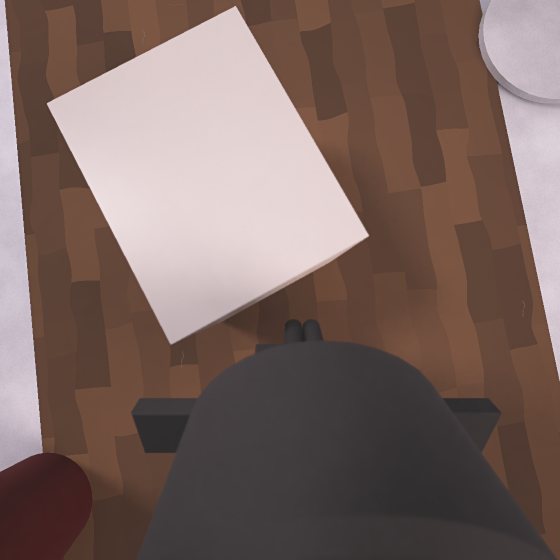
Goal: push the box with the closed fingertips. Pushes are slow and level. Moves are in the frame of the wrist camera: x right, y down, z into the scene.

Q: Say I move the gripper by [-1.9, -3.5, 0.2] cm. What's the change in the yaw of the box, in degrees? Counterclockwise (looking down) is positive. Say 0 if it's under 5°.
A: 0
